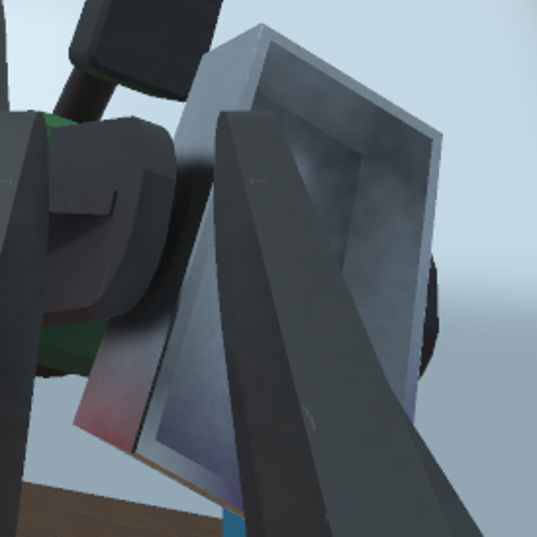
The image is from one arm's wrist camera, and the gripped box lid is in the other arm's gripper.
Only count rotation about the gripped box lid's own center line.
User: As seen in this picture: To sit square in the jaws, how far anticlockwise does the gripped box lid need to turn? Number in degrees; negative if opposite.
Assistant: 10

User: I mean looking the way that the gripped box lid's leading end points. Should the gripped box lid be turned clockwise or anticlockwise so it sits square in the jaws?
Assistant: clockwise
